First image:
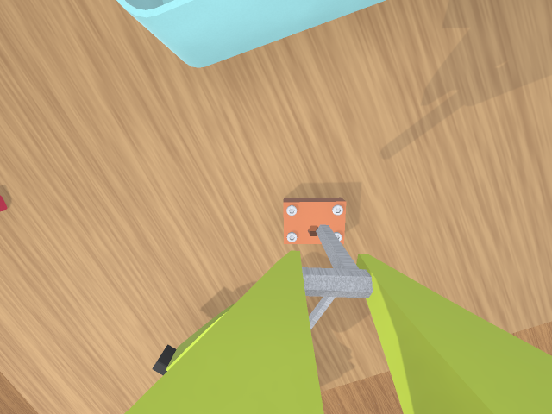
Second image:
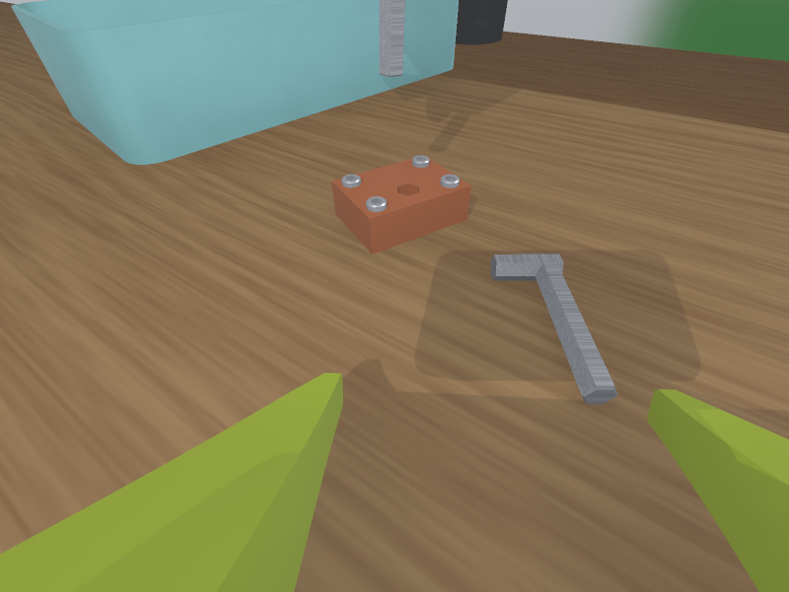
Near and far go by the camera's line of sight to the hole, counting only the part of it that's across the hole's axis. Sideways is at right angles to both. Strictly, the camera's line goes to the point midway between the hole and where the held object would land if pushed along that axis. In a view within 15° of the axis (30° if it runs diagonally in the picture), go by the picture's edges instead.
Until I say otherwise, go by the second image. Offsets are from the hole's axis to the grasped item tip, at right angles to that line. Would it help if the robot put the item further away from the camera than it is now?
No
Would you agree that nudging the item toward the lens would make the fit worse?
No
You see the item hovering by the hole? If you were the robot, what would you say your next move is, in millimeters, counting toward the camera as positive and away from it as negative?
+10.8 mm
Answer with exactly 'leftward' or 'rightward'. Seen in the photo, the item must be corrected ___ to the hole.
rightward
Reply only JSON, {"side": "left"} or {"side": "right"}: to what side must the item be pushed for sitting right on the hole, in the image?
{"side": "right"}
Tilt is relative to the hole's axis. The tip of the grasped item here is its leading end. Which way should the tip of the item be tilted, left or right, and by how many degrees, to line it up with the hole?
Right, 2 degrees
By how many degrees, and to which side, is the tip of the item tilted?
2° to the left
